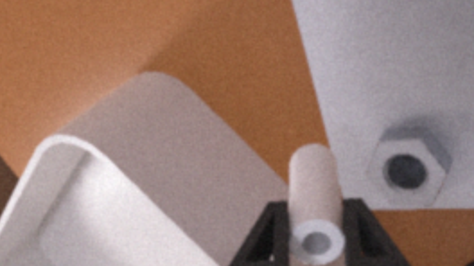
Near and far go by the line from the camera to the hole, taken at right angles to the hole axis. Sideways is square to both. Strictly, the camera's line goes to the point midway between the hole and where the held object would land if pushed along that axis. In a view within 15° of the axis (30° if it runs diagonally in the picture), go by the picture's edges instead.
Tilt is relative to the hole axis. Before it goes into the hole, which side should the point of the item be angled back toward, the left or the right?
It should be angled back toward the right.

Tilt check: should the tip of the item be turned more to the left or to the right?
right

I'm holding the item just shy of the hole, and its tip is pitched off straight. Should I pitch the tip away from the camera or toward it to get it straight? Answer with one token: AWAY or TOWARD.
TOWARD

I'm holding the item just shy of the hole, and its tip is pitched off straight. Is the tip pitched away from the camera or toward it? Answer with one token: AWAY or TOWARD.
AWAY

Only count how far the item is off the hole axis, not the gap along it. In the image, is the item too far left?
Yes

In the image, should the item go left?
No

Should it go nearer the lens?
No

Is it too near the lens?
Yes
